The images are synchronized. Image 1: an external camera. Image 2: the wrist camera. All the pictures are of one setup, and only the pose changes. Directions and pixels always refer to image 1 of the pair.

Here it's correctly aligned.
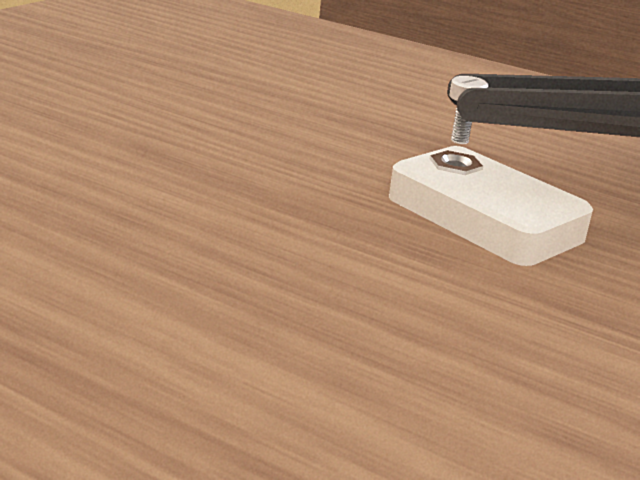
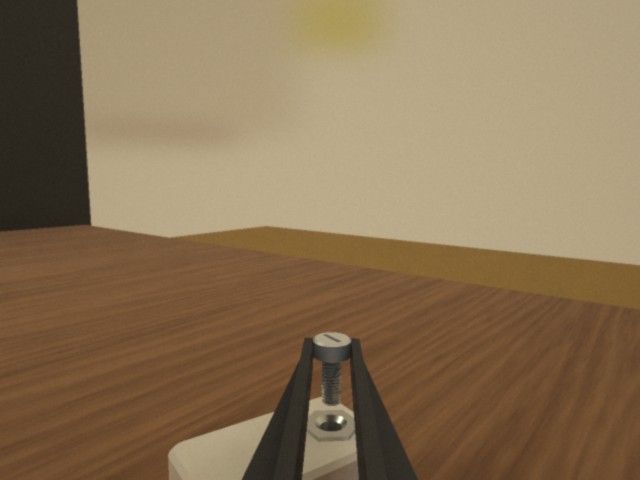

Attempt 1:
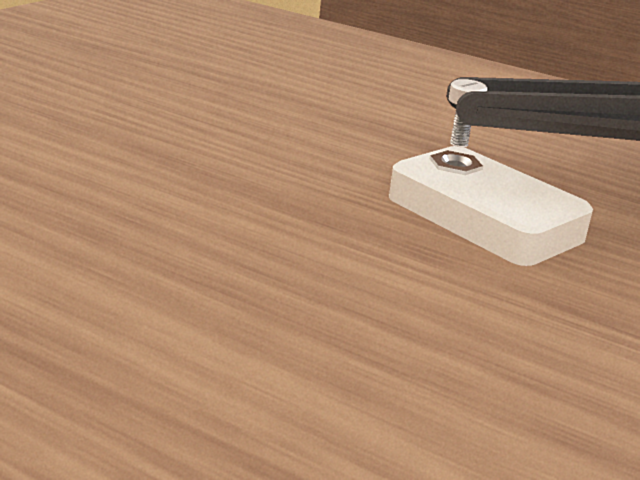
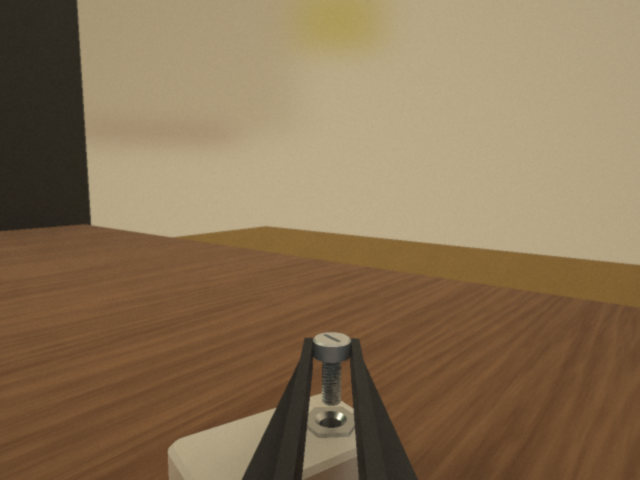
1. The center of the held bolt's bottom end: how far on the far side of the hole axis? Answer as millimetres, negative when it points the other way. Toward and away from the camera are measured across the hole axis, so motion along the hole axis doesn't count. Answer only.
0.1

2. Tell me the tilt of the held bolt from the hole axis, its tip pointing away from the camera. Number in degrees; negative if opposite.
0
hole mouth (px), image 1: (456, 160)
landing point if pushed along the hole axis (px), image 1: (456, 160)
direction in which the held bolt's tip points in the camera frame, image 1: [-0.09, 0.89, 0.46]
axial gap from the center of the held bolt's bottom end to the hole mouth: 7.6 mm

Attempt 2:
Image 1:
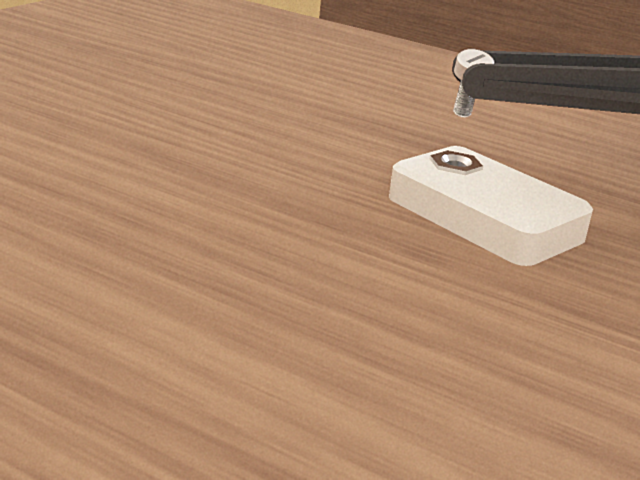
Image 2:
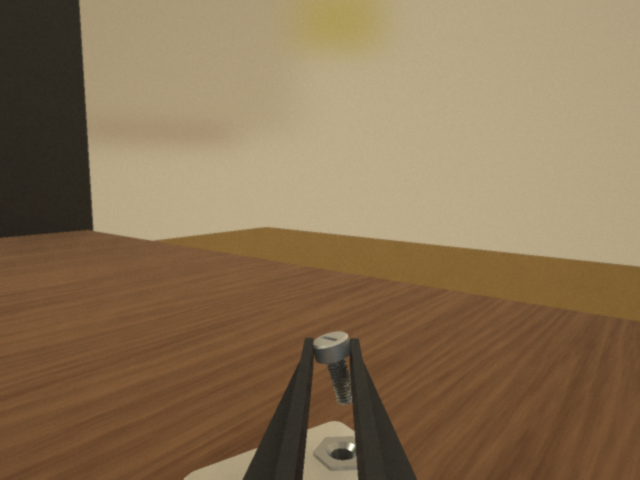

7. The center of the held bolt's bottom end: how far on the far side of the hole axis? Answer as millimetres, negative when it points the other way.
1.4

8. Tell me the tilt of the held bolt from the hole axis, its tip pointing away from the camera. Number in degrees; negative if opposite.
16
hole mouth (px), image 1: (456, 160)
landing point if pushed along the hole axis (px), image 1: (454, 158)
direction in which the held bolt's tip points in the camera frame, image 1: [-0.11, 0.72, 0.68]
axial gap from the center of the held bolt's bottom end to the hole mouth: 21.5 mm

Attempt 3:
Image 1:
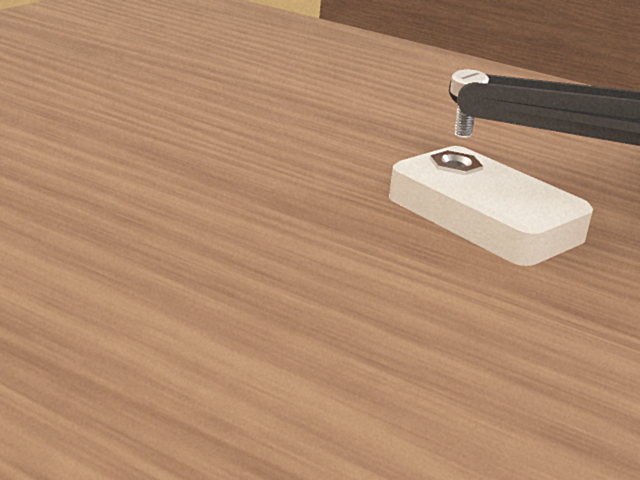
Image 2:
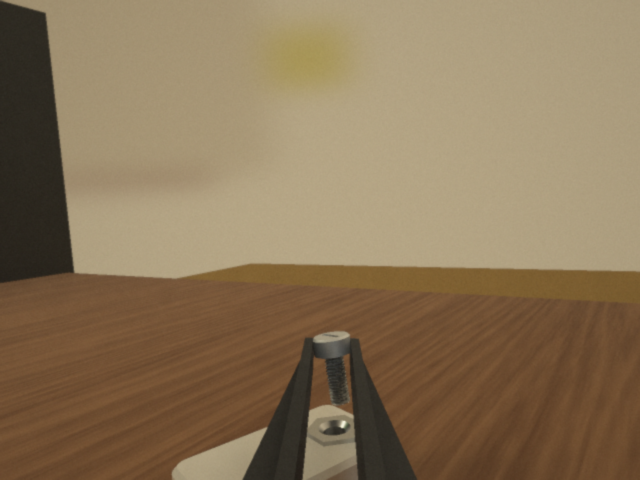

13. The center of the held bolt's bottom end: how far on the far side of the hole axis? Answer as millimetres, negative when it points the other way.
3.6

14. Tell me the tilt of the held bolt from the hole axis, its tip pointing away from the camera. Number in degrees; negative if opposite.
6
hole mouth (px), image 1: (456, 160)
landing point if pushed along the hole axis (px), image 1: (459, 157)
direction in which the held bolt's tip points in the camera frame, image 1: [-0.03, 0.85, 0.53]
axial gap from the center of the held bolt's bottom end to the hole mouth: 11.2 mm

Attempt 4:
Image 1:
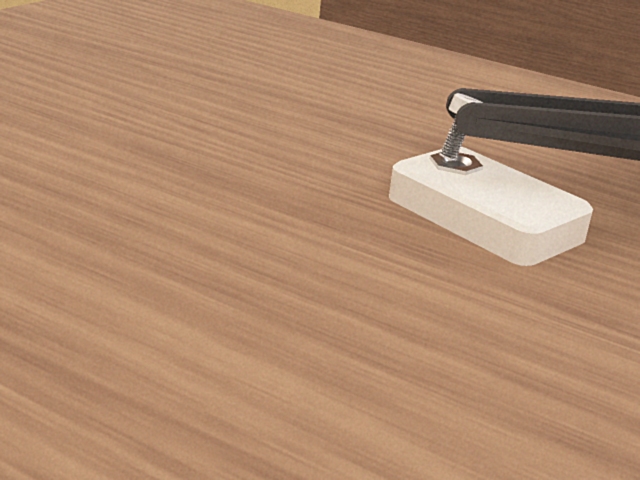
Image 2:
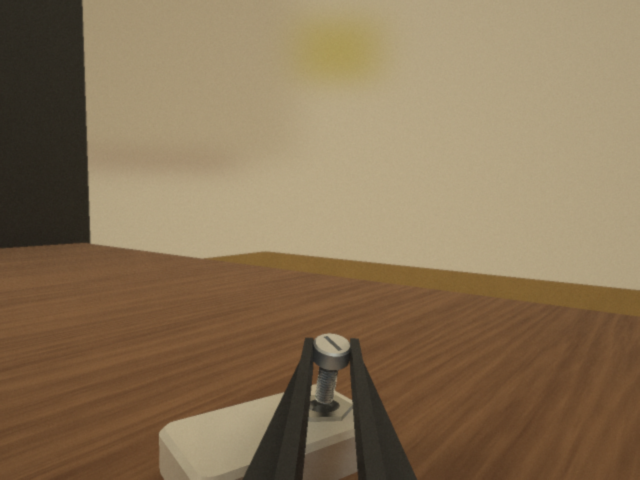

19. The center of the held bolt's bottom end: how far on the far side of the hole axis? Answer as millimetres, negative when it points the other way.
-1.1

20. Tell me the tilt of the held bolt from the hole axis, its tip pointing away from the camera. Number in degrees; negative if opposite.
-12
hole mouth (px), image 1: (456, 160)
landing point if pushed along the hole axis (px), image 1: (447, 159)
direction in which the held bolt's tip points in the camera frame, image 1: [-0.35, 0.89, 0.29]
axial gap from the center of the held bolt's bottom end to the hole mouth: 1.2 mm

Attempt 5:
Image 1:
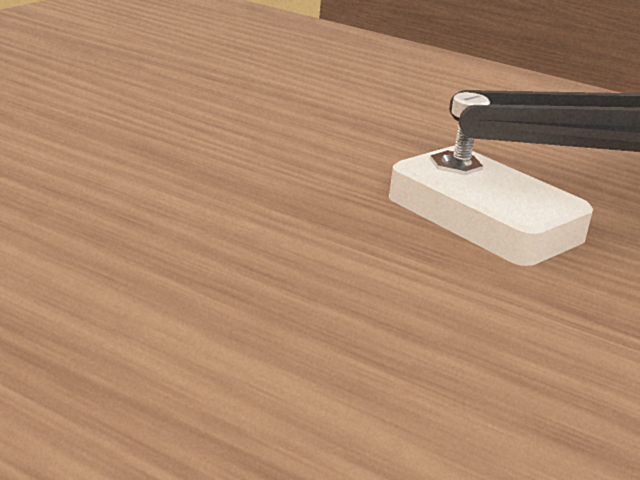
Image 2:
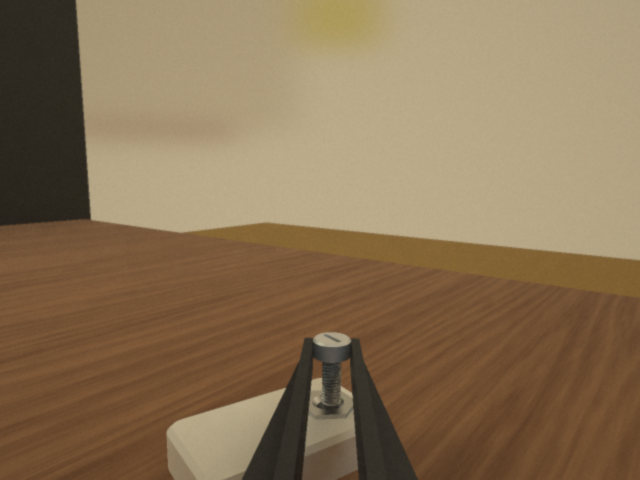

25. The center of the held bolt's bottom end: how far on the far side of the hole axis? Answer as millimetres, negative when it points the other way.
2.0

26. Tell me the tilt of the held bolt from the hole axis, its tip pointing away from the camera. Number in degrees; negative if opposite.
0
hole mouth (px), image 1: (456, 160)
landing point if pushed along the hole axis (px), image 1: (461, 159)
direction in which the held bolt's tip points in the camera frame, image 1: [-0.09, 0.89, 0.45]
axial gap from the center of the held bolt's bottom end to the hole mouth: 1.4 mm
